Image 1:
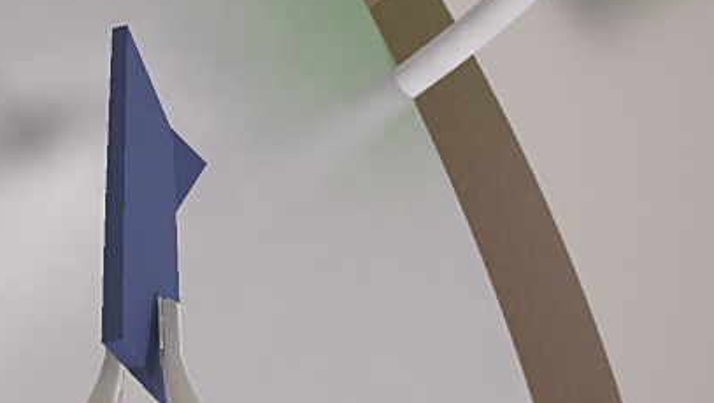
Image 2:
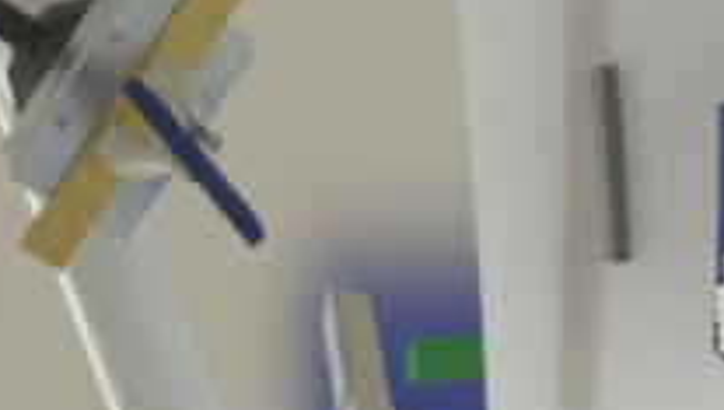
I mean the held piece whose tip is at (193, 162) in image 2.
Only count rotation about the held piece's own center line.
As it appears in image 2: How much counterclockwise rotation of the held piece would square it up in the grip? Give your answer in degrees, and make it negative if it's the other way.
17
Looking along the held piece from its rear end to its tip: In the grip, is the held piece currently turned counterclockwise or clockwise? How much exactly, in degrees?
counterclockwise, 17°
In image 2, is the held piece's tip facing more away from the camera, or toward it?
toward
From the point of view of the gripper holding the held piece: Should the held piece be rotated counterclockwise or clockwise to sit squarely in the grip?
clockwise
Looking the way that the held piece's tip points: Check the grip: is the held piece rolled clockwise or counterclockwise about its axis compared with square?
counterclockwise
